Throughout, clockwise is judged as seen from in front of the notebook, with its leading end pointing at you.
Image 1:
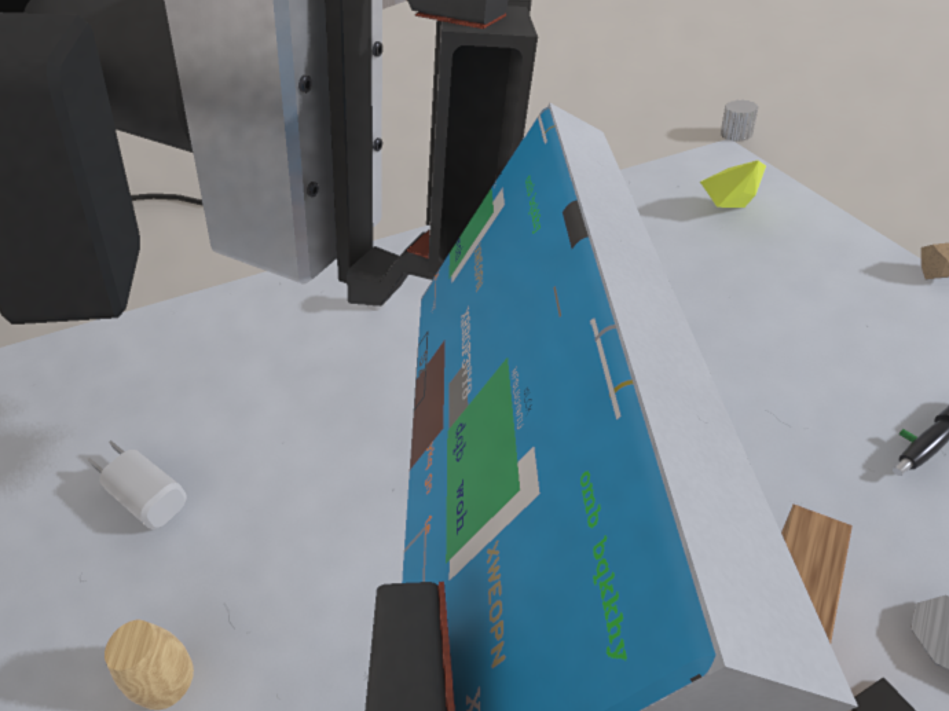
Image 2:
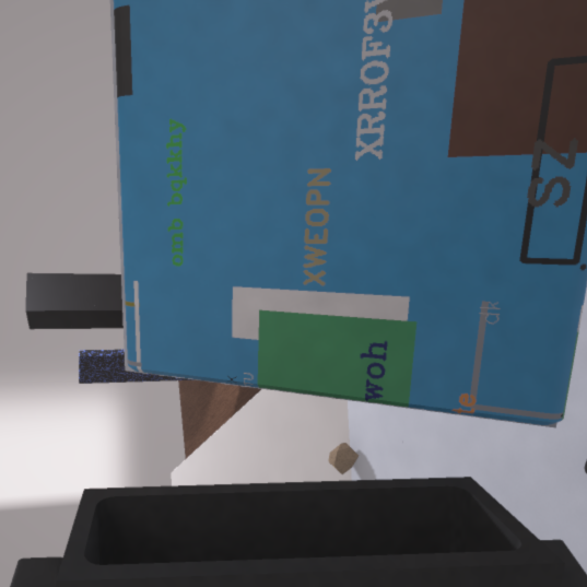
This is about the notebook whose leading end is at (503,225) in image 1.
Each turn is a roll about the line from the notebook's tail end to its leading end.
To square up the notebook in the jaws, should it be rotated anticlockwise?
no

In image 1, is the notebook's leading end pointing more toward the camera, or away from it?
away
